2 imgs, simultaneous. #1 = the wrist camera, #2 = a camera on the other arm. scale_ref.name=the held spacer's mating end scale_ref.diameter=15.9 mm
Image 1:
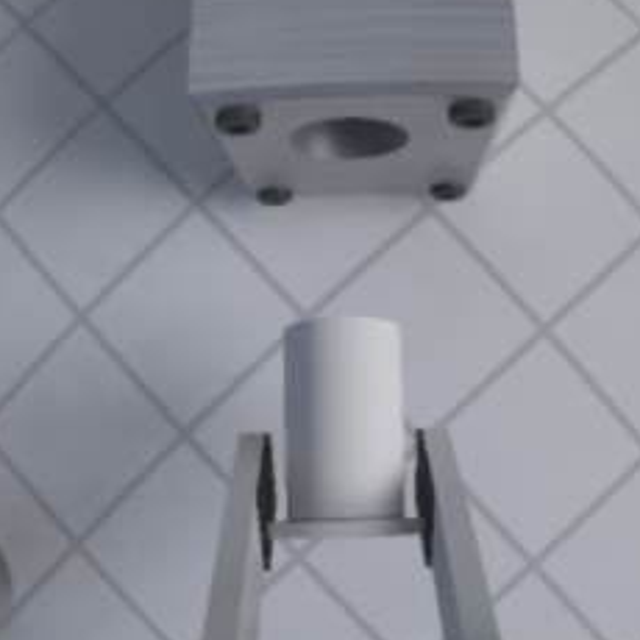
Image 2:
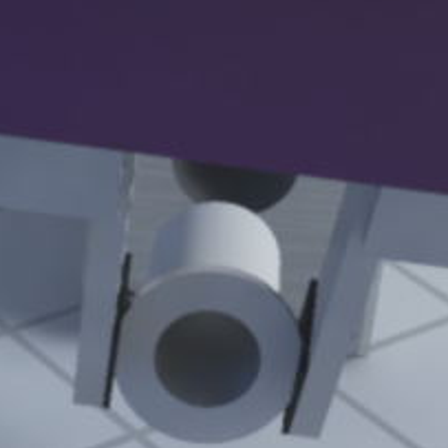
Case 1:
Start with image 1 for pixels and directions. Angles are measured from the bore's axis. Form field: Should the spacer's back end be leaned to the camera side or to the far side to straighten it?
The back end should be leaned 7° to the far side.
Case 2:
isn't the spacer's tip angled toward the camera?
no
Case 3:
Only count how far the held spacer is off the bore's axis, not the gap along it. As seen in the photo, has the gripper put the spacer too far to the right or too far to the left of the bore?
It has put it too far to the left.
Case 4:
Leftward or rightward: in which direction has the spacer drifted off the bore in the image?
Leftward
